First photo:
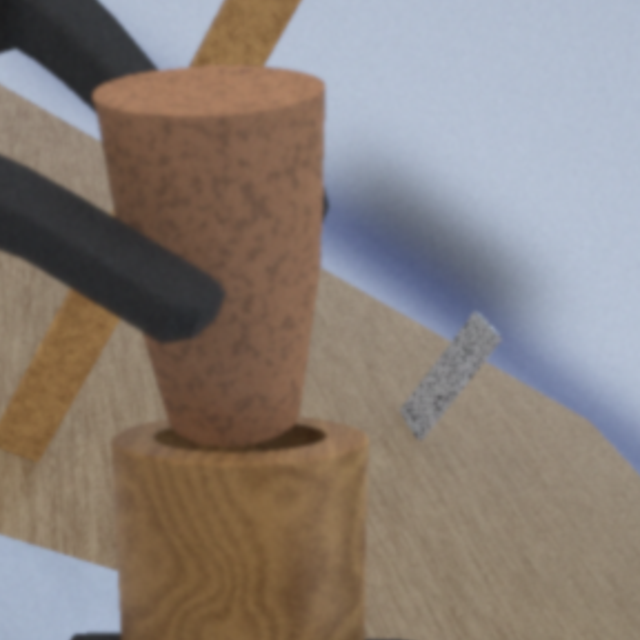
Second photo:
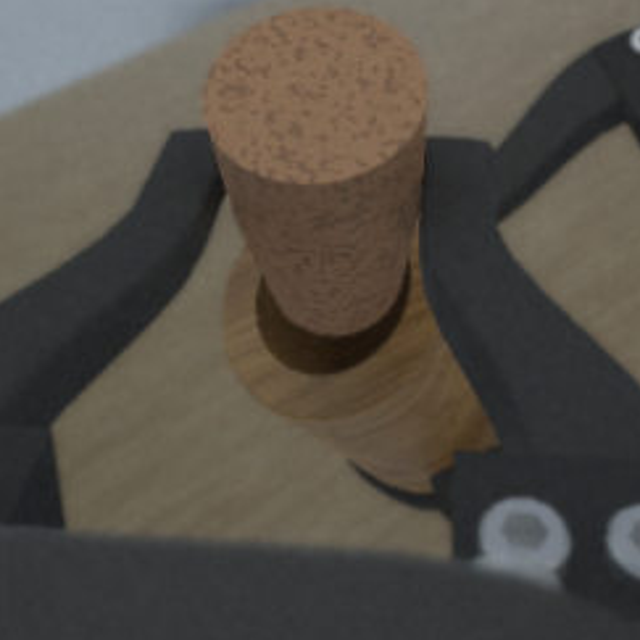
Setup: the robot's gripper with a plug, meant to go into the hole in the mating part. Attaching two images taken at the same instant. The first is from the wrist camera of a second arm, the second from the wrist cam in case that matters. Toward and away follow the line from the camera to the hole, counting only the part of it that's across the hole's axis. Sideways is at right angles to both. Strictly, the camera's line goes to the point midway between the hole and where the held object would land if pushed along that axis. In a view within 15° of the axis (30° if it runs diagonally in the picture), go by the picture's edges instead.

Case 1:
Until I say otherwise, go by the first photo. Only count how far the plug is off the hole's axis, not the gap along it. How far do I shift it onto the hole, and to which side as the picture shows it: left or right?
1 mm to the right
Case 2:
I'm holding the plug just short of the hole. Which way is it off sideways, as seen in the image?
Left.
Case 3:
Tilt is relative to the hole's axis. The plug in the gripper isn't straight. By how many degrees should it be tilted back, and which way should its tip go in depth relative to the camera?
21°, tip toward the camera
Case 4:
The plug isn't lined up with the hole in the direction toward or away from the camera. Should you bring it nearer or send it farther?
Farther
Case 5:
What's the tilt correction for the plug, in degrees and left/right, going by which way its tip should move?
3° left
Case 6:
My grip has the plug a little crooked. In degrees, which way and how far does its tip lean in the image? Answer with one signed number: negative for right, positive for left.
-3°
